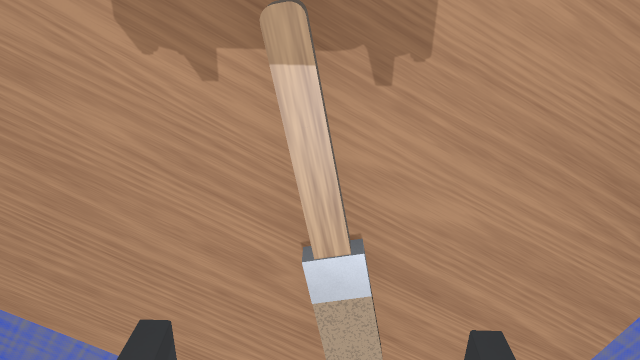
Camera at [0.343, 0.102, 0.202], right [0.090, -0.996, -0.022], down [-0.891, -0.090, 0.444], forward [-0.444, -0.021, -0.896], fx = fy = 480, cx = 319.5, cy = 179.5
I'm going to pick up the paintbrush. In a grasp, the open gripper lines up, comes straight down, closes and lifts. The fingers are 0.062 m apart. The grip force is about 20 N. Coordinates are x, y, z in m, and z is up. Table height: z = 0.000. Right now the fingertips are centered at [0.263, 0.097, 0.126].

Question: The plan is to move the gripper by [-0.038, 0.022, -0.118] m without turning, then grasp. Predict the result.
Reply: A finger hits the paintbrush on the way in.

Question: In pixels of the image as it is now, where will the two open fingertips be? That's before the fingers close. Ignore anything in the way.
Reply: [205, 215] and [337, 219]

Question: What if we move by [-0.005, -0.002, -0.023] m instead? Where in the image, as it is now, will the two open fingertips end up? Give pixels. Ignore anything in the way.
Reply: [210, 299] and [446, 306]

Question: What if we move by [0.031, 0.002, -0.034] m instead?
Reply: [200, 158] and [447, 165]

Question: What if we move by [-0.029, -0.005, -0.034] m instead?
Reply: [228, 336] and [431, 343]
